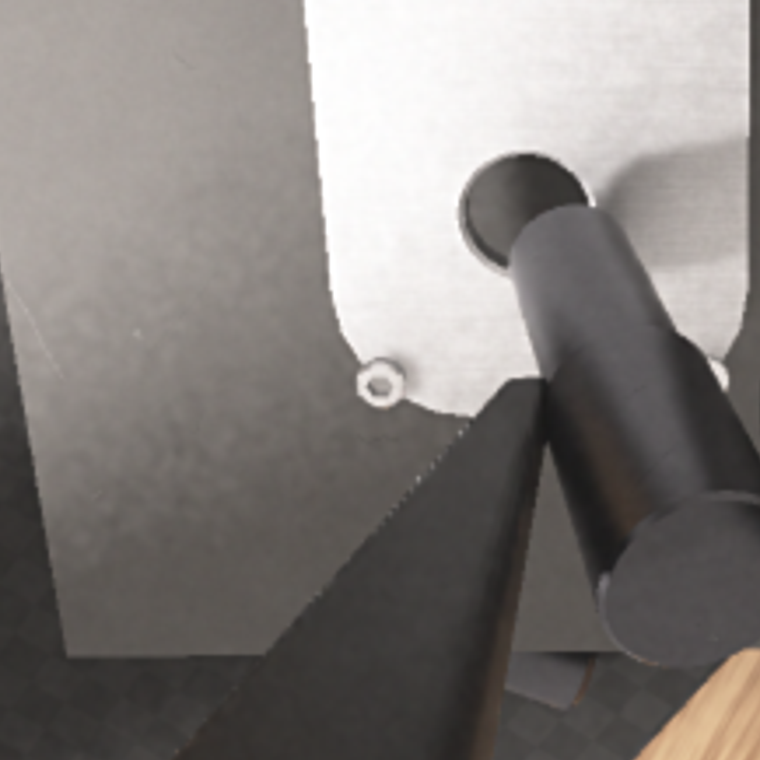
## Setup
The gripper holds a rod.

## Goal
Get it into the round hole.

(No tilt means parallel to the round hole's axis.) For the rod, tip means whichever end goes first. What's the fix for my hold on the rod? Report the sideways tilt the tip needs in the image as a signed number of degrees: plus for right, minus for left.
16°
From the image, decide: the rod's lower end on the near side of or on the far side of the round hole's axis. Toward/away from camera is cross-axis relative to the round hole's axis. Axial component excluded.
Far side
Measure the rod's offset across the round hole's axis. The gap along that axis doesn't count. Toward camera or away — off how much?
1 mm away from the camera.
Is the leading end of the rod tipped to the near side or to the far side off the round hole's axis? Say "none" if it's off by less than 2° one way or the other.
Near side
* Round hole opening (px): [527, 216]
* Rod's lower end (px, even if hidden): [567, 254]
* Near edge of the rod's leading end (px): [578, 212]
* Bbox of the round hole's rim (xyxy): [463, 156, 590, 275]
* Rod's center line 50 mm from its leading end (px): [680, 524]
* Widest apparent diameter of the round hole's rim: 127 px
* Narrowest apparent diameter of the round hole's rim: 118 px
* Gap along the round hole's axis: 6 mm
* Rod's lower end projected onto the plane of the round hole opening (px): [571, 237]
